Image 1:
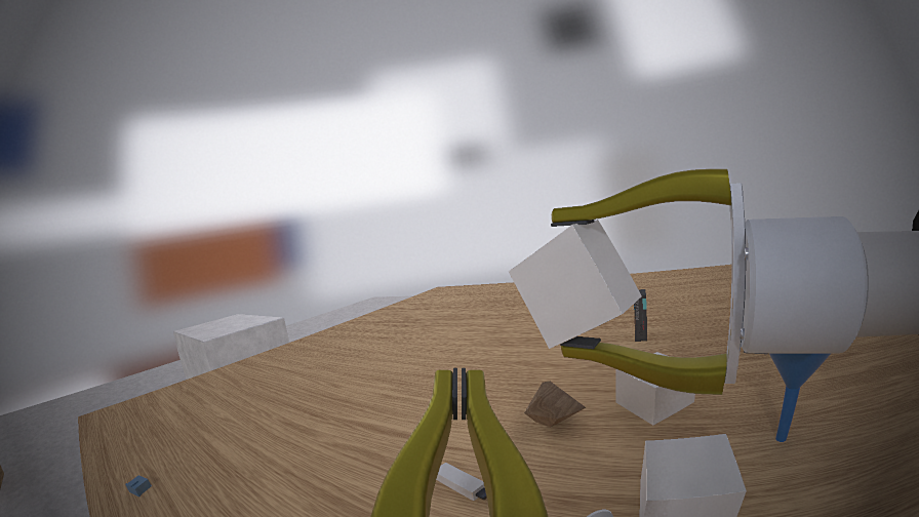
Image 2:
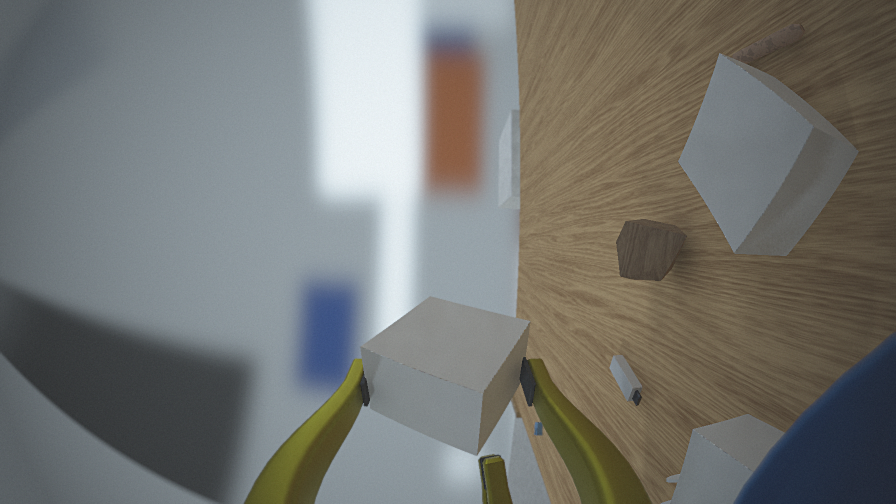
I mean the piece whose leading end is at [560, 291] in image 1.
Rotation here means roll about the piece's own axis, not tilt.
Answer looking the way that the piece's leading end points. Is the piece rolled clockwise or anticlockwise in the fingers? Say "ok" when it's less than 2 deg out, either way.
clockwise

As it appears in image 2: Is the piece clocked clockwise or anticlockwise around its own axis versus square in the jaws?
clockwise

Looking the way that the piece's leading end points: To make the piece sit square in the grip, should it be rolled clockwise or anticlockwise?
anticlockwise

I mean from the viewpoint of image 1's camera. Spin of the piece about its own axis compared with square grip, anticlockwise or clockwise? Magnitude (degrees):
anticlockwise, 29 deg

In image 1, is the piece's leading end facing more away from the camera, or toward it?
toward
